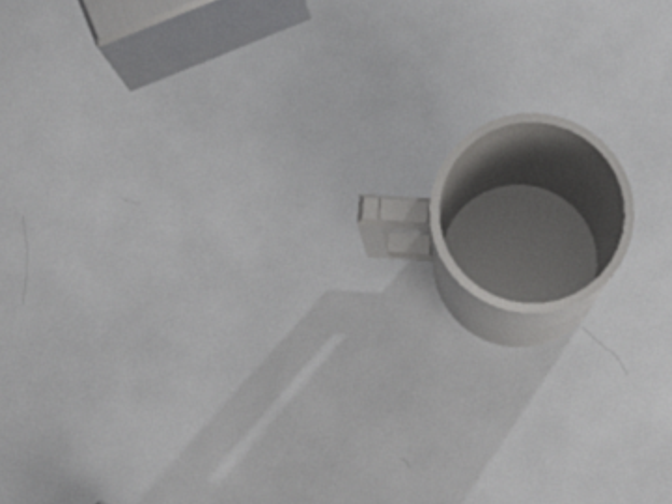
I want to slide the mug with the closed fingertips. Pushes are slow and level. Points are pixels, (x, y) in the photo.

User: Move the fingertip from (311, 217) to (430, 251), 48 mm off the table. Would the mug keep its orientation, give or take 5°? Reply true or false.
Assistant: false
